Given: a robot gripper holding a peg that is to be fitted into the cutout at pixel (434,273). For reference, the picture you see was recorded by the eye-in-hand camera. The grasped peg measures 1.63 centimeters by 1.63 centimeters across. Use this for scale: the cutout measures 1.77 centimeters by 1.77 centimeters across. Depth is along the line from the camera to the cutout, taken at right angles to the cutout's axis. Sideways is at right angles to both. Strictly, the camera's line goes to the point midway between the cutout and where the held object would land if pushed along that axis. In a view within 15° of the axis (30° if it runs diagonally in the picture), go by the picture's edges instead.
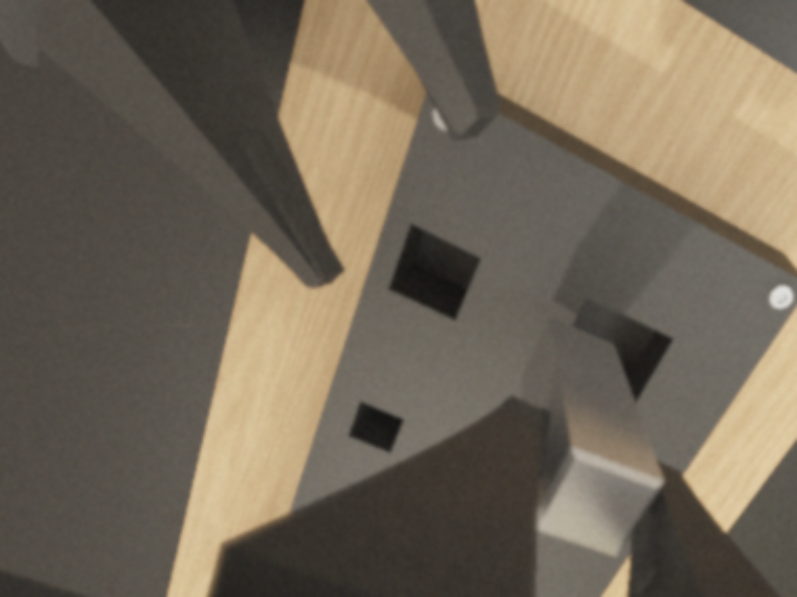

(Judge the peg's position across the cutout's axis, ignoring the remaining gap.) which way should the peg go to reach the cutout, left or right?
left
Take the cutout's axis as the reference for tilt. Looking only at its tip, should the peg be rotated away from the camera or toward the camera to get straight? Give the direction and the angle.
Toward the camera, 4°
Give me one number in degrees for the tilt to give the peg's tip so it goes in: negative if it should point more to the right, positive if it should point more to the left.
-7°
